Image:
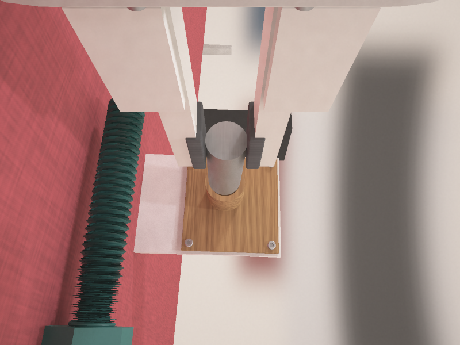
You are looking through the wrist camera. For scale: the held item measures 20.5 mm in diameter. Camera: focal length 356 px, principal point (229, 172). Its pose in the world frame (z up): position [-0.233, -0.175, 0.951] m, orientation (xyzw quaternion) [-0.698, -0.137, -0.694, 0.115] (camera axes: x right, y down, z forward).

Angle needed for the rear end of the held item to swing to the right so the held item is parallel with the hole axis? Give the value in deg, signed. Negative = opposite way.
-2
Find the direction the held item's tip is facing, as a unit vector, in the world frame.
[1.00, 0.02, -0.03]
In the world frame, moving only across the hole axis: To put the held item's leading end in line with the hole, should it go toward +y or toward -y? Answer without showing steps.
+y
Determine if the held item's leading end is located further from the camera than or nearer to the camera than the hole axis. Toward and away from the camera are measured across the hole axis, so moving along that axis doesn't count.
nearer
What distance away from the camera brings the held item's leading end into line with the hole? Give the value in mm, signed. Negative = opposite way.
7.6
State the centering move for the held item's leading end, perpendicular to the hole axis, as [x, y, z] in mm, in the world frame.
[0.0, 7.6, -0.2]
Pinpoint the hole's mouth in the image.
(225, 182)
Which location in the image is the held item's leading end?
(224, 179)
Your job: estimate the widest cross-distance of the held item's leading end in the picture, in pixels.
32 px
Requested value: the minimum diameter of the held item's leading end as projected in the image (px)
30 px
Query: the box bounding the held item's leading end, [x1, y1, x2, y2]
[208, 164, 240, 194]
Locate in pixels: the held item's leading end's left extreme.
(208, 180)
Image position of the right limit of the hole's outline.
(239, 181)
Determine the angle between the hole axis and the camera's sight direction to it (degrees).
19°
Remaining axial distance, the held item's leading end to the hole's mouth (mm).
26.9 mm
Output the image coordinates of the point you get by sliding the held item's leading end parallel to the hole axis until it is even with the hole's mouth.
(225, 192)
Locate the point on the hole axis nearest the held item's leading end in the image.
(224, 168)
